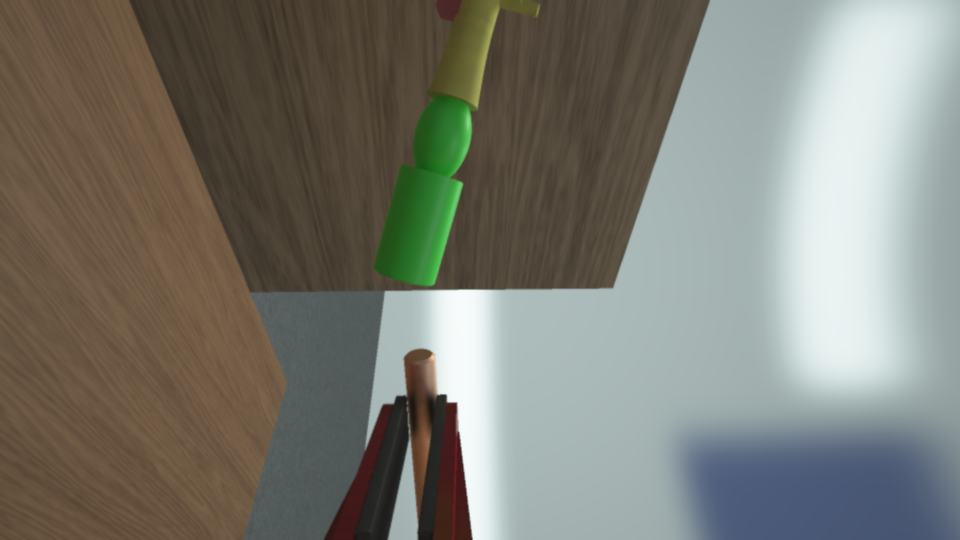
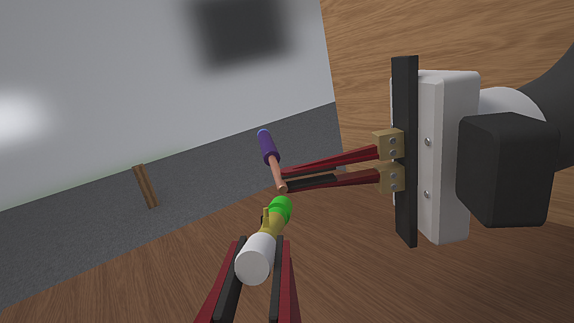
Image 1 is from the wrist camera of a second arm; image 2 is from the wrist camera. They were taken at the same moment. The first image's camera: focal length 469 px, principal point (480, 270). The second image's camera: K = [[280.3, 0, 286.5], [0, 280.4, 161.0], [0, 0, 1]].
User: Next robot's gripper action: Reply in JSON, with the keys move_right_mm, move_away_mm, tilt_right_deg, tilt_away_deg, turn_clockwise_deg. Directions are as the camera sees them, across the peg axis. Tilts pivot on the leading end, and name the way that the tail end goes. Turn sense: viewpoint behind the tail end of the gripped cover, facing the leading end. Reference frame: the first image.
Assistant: {"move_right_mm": 1.9, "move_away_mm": -3.9, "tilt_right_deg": -20, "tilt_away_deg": -8, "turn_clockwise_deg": 0}

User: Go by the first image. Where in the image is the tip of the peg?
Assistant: (419, 354)

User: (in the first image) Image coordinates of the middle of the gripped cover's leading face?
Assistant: (403, 276)

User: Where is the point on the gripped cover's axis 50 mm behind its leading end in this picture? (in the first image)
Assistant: (475, 19)

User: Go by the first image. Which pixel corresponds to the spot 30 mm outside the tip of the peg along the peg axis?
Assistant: (408, 204)

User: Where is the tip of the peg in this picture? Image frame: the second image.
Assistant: (283, 190)

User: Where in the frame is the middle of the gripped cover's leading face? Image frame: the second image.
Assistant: (281, 206)

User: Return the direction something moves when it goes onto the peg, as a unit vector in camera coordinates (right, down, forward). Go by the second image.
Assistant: [-0.16, -0.32, 0.93]

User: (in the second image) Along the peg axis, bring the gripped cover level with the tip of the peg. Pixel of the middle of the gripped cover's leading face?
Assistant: (278, 194)

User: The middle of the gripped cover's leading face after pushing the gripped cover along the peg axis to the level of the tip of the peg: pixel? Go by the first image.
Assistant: (409, 346)
